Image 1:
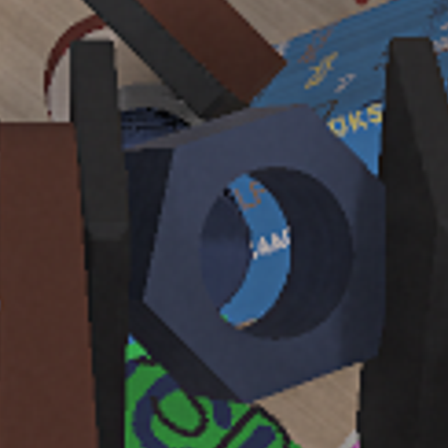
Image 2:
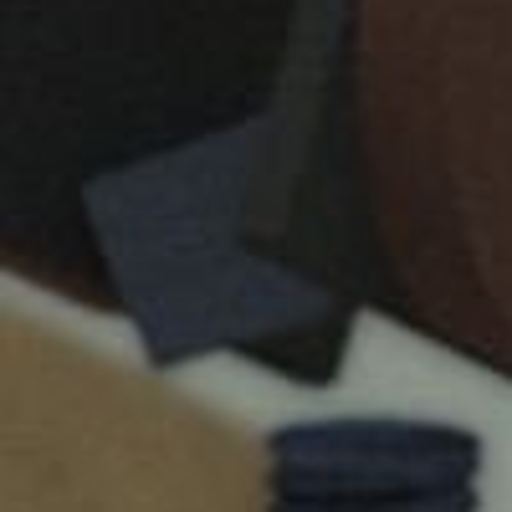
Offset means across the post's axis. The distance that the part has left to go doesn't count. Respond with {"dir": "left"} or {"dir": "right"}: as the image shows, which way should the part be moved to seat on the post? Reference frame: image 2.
{"dir": "right"}
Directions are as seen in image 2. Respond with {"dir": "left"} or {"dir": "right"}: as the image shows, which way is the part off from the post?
{"dir": "left"}
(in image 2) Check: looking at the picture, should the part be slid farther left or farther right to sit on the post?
Farther right
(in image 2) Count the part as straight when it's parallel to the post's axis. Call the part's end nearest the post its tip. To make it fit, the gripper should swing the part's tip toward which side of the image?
Left
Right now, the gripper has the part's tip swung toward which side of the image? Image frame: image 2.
Right
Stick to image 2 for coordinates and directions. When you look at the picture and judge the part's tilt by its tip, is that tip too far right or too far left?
The tip is too far right.
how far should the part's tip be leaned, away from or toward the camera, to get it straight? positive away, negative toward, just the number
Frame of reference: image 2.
+6°
